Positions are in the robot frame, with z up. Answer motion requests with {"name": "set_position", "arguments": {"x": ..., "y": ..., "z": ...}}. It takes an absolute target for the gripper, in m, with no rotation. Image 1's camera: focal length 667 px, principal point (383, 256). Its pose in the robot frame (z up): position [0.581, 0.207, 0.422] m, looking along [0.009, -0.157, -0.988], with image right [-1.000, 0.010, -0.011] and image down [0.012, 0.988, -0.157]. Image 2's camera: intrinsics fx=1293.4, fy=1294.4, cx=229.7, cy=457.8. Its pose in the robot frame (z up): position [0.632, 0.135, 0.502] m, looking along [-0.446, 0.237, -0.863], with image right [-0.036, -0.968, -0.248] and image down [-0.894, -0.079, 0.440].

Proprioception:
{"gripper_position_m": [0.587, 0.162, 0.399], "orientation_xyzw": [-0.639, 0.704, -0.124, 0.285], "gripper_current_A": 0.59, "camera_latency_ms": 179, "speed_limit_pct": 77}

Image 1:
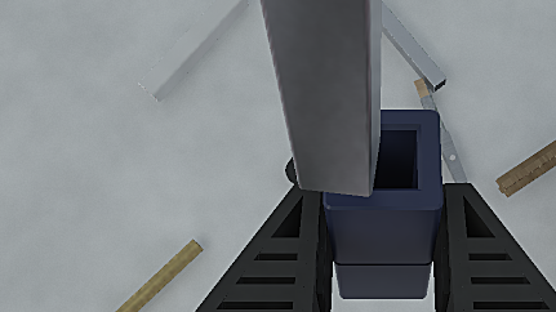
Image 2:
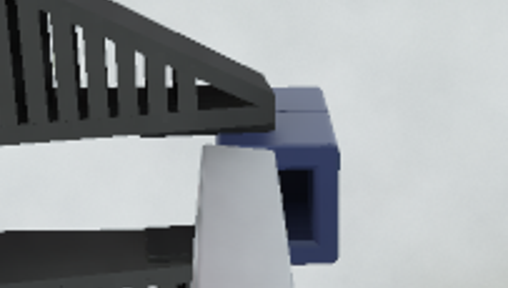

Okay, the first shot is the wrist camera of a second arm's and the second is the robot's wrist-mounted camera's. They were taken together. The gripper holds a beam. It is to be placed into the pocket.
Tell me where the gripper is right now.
[0.587, 0.162, 0.399]
